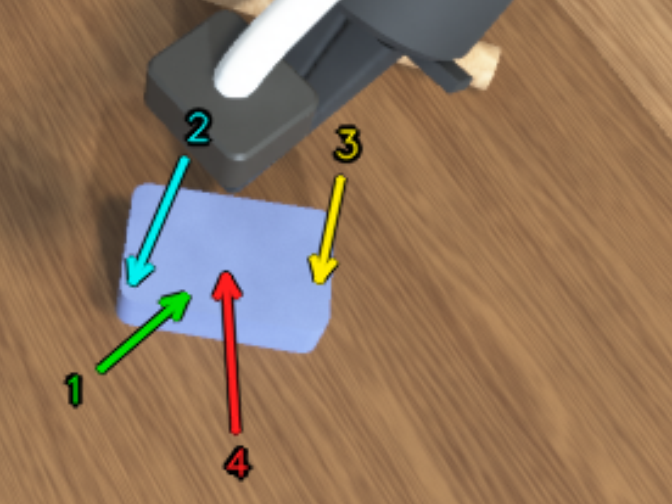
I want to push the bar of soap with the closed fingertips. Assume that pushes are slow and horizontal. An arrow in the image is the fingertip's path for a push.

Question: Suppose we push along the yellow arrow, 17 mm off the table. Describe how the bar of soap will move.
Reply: It slides, and turns clockwise by about 20° (seen from above).
